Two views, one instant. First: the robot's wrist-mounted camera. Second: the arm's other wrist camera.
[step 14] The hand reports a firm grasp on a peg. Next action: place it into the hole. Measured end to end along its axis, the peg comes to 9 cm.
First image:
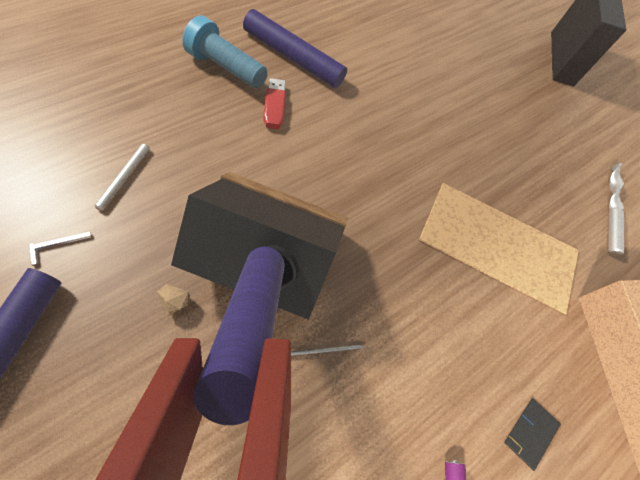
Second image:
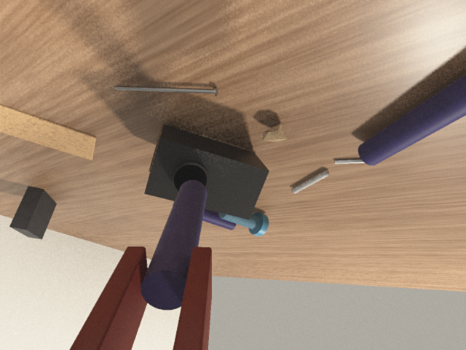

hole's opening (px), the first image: [271, 272]
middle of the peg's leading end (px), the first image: [265, 264]
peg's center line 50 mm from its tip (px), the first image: [249, 319]
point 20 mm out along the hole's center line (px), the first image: [260, 289]
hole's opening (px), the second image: [190, 180]
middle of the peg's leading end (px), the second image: [193, 192]
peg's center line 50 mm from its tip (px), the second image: [181, 233]
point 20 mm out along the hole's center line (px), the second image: [191, 192]
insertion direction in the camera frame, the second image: [-0.16, -0.35, 0.92]
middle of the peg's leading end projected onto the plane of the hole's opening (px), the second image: [192, 189]
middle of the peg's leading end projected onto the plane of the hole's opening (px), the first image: [268, 259]

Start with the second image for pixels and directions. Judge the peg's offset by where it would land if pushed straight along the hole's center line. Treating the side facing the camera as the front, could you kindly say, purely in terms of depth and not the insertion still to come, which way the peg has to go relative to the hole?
Toward the front

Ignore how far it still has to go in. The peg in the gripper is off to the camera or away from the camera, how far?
Away from the camera, 6.5 mm.

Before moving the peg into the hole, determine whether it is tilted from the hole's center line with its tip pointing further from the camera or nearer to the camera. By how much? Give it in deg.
further, 1°

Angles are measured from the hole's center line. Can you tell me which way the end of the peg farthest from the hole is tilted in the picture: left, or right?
Left

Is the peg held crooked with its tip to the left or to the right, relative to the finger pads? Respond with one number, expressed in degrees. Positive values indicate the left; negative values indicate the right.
0

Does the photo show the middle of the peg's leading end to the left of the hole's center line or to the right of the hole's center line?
right

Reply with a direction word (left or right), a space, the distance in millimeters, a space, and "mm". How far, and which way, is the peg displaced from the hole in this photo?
right 1.0 mm

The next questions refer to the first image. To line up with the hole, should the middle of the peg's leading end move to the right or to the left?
right

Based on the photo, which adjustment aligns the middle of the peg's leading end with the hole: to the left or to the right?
right

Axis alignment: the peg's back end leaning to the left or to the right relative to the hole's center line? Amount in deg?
right, 9°

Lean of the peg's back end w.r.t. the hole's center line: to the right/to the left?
right
